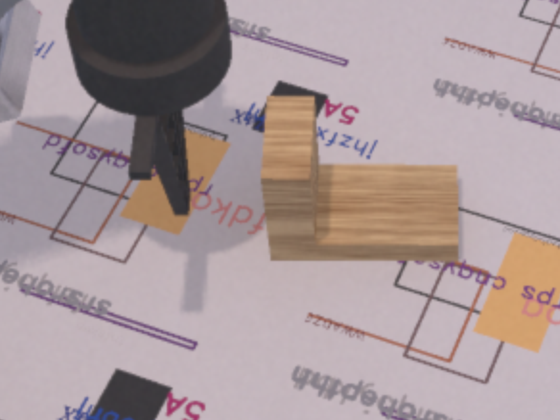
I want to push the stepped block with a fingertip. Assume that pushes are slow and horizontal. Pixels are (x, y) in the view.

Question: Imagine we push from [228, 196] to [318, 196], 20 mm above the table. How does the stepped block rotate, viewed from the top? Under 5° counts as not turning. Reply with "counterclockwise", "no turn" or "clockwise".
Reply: no turn
